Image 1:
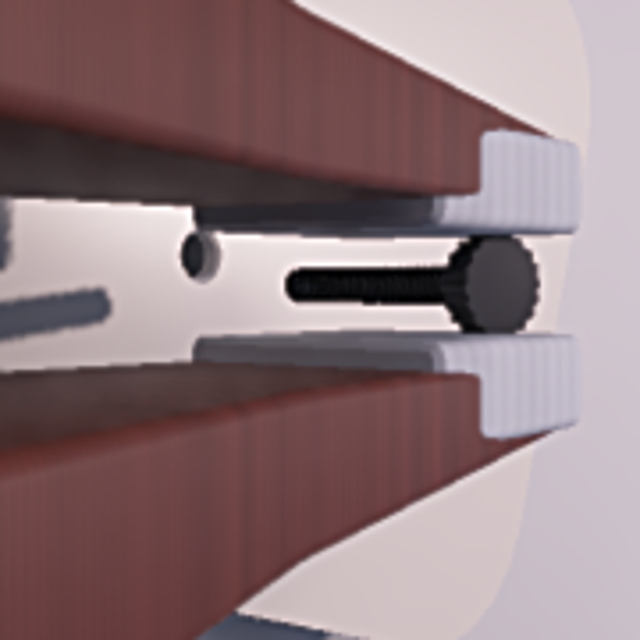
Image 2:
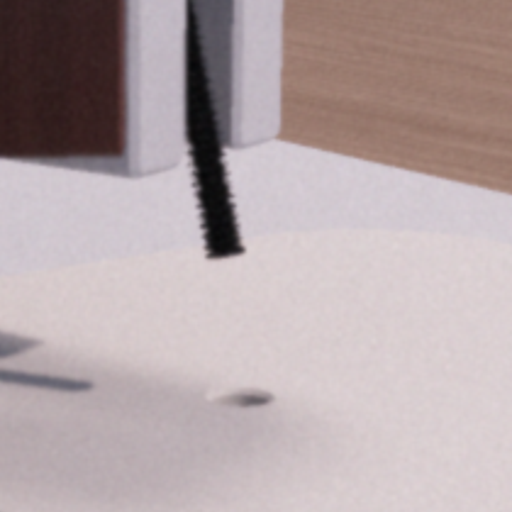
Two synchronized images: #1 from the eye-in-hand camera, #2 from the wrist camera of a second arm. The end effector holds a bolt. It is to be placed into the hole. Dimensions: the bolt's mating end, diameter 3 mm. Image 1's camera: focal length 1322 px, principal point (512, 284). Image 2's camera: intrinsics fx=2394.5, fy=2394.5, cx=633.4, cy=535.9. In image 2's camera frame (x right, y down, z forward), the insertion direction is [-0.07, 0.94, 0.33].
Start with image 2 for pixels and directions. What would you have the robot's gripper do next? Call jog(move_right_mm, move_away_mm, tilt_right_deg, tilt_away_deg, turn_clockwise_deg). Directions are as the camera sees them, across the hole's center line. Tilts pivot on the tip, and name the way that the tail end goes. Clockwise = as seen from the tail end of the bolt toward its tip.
jog(1.2, 2.3, 12, -6, 0)
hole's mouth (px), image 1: (201, 255)
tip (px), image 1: (297, 285)
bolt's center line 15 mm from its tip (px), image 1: (419, 285)
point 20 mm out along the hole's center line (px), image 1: (389, 252)
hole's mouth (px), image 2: (240, 396)
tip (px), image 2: (225, 256)
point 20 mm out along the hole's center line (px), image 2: (245, 114)
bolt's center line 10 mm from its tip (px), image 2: (197, 110)
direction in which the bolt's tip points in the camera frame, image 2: [0.15, 0.96, 0.25]
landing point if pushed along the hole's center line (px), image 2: (223, 405)
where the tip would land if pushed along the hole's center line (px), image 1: (201, 285)
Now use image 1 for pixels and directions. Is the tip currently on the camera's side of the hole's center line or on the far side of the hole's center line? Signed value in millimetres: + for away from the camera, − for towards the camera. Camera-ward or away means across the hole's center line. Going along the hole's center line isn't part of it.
0
